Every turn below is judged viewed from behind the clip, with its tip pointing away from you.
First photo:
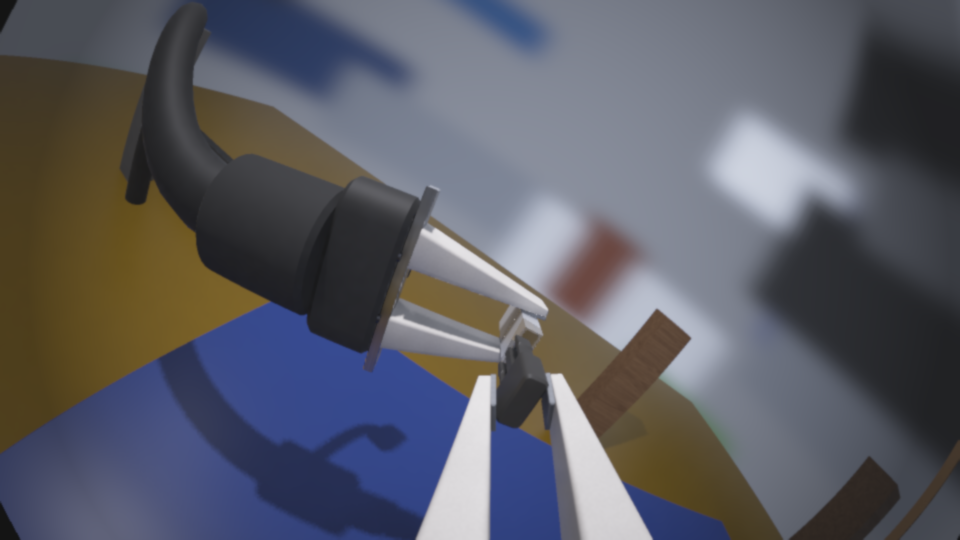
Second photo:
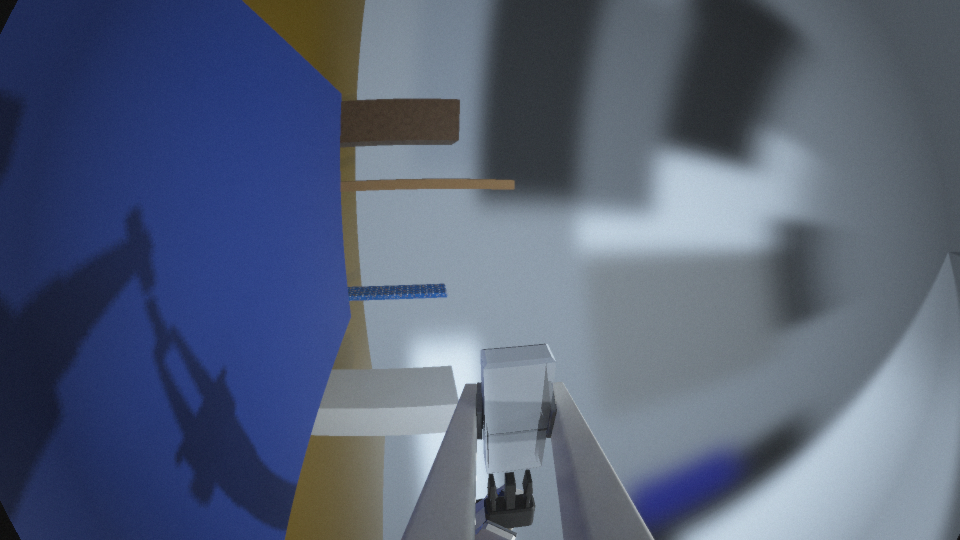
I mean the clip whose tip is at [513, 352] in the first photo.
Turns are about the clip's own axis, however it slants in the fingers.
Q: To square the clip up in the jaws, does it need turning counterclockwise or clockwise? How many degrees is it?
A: counterclockwise, 29 degrees
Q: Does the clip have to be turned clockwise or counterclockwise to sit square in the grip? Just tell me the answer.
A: counterclockwise
